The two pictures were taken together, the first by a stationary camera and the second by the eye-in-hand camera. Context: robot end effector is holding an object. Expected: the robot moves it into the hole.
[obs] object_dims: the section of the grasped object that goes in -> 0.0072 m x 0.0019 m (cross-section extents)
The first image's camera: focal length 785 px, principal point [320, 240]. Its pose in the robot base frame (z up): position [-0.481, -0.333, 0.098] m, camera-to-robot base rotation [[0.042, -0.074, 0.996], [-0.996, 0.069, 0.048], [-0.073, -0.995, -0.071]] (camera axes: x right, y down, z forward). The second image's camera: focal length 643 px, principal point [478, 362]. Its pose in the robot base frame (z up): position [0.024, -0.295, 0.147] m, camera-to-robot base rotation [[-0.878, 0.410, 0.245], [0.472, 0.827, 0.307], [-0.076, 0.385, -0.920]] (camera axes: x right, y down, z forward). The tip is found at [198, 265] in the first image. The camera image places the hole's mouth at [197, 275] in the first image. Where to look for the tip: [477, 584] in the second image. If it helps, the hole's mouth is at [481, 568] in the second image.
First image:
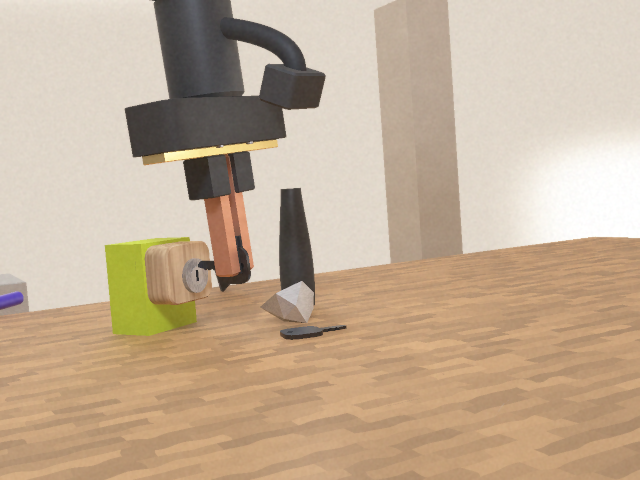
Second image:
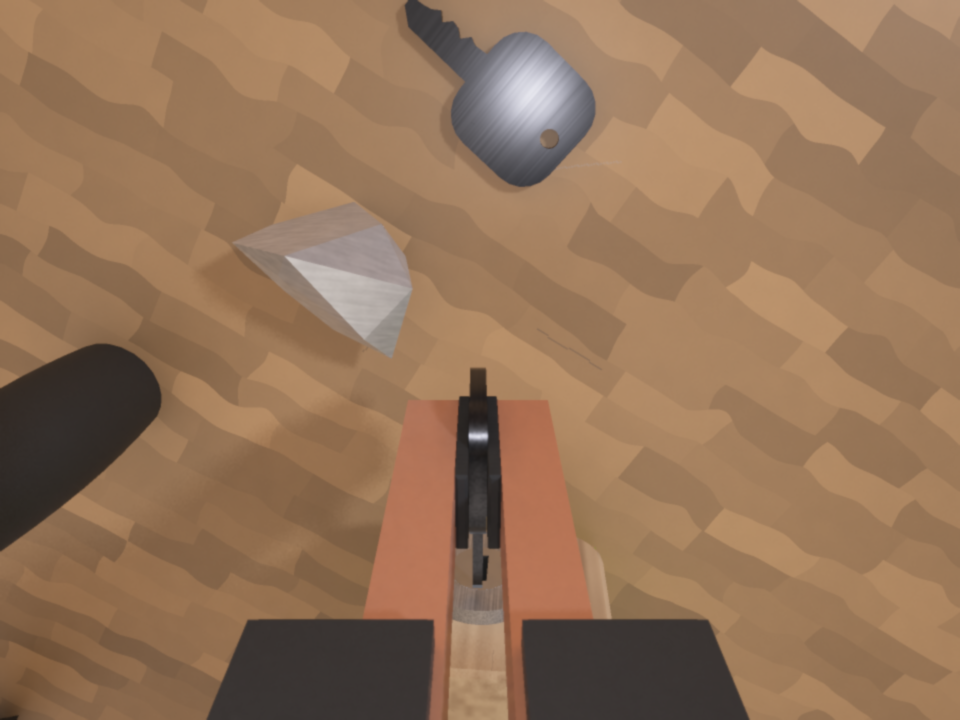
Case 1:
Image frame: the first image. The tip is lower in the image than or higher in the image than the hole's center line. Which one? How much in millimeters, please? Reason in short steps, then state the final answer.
Tip at [198, 265], hole at [197, 275]
Gap along the axis ≈ 1.9 mm
Pushed straight in, it lands at [196, 265]
Its miss has a component of 9.8 px toward the top of the picture
Scale that way ≈ 1.4 px/mm
Offset = 9.8 / 1.4 = 7.0 mm
Final answer: Higher, 7.0 mm
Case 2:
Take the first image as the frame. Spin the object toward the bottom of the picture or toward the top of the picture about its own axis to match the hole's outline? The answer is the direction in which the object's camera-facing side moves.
Up
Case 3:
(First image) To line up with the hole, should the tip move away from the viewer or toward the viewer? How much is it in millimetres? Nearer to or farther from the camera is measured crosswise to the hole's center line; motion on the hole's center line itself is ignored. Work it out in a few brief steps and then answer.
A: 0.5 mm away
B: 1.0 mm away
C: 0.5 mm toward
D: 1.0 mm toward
The first image: tip at [198, 265], hole at [197, 275]
The second image: tip at [477, 584], hole at [481, 568]
Let g be the gap along the axis, d the offset away from the first image's camera, and s the offset downward in the first image
s ≈ -7.0 mm
In the first image it looks 1.0 mm out along the axis: 0.77 g + 0.64 d + 0.01 s = 1.0
In the second image it looks -0.8 mm across the axis (right is positive): -0.98 d + 0.19 s = -0.8
Solving: g = 1.8 mm, d = -0.5 mm
Final answer: A
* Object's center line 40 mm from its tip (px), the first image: [243, 265]
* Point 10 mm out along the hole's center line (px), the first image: [208, 275]
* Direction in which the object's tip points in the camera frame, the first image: [-0.86, 0.03, 0.52]
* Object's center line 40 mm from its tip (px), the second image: [478, 404]
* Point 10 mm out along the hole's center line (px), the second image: [481, 529]
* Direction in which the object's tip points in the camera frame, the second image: [0.00, 0.92, 0.39]
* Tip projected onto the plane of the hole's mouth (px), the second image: [477, 591]
